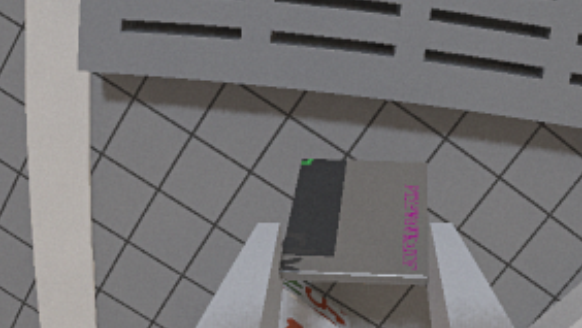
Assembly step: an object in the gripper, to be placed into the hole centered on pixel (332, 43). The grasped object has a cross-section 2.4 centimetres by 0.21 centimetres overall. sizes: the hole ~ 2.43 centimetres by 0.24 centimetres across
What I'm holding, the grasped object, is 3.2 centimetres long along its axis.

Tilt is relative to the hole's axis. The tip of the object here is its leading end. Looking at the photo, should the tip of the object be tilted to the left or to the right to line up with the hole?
To the left.

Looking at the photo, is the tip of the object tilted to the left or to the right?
To the right.

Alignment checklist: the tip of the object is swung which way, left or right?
right

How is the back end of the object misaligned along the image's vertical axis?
Tilted down

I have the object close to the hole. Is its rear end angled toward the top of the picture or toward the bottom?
Bottom

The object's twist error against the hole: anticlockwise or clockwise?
The twist error is anticlockwise.

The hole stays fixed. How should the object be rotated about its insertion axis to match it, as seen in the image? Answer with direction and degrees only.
clockwise 7 degrees

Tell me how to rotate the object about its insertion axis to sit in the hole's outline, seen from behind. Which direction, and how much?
Clockwise, 7 degrees

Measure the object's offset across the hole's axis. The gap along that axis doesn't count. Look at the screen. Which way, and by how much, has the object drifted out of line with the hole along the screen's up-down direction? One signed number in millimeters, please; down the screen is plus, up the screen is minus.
+22 mm

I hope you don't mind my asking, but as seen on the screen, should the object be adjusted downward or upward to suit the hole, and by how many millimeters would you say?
Upward, 22 mm

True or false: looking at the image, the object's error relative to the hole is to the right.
True
